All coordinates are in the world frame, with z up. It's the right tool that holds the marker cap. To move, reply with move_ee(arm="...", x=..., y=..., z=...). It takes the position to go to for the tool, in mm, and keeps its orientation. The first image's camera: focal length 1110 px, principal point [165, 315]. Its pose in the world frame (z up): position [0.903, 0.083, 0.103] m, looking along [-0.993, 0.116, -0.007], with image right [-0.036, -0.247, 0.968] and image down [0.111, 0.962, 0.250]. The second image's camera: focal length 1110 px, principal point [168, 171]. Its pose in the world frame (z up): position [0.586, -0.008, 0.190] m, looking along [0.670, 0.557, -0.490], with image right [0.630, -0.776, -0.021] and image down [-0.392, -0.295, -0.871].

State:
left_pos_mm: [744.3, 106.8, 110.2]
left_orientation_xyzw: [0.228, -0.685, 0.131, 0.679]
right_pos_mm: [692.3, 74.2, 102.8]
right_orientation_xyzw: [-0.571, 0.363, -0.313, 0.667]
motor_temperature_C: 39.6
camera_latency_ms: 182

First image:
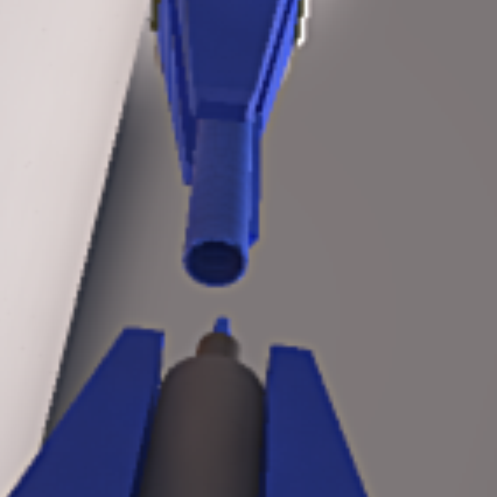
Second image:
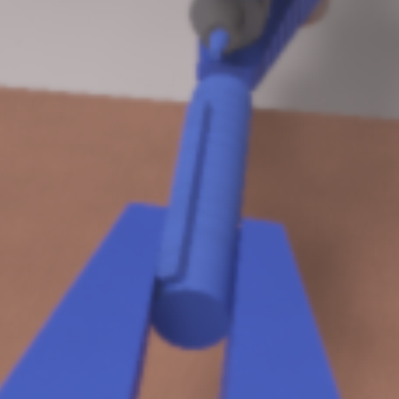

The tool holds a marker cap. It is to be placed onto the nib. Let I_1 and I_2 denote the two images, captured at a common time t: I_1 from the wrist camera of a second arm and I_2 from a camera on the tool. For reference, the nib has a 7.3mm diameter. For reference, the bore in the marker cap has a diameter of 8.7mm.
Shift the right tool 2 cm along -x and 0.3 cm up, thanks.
move_ee(arm="right", x=672.3, y=74.2, z=105.8)
